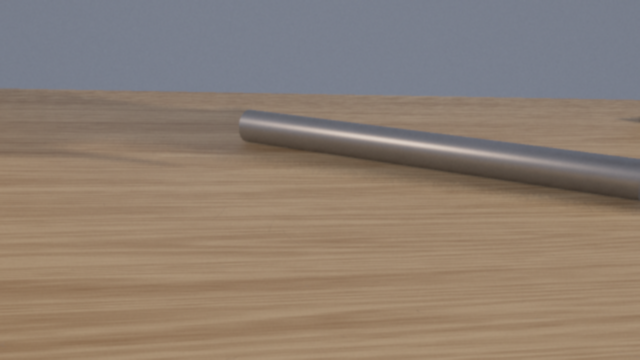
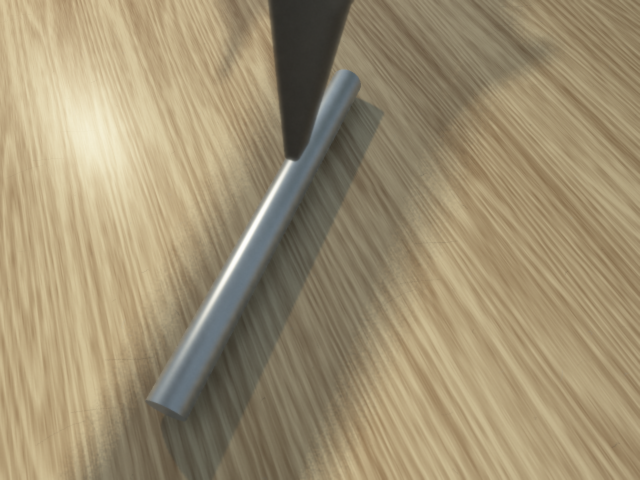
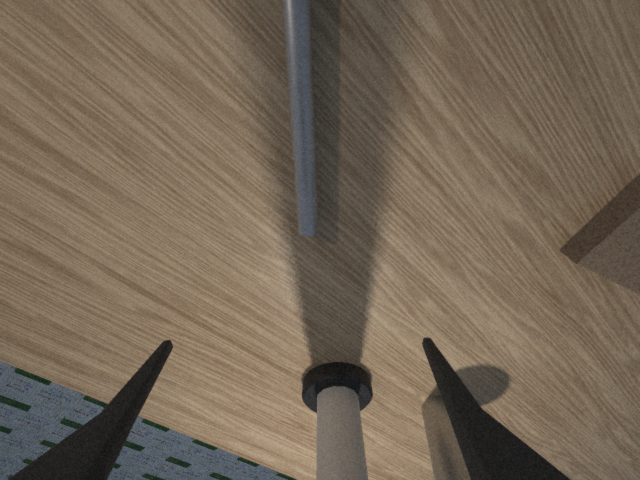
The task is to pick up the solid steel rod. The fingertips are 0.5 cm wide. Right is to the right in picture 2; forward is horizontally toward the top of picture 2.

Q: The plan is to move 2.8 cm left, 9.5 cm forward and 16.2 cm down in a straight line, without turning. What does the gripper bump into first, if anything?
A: The solid steel rod
